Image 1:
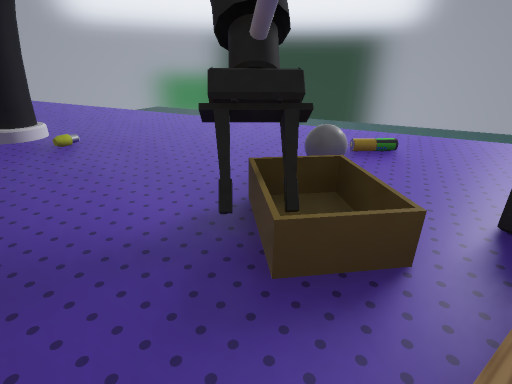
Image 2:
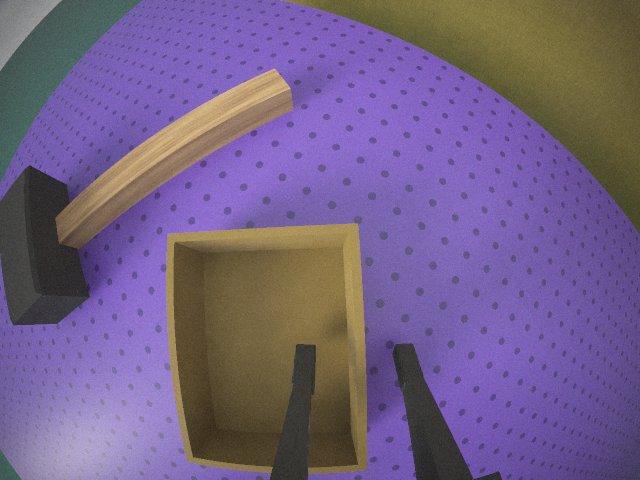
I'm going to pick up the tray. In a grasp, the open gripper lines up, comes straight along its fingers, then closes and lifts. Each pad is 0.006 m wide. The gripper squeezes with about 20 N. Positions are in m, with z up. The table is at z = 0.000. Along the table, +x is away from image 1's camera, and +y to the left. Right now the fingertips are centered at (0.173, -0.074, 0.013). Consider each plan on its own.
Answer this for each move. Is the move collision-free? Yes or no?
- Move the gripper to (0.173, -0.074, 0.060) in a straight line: Yes
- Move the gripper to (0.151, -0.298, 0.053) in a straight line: No
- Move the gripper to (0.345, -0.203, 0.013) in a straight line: No
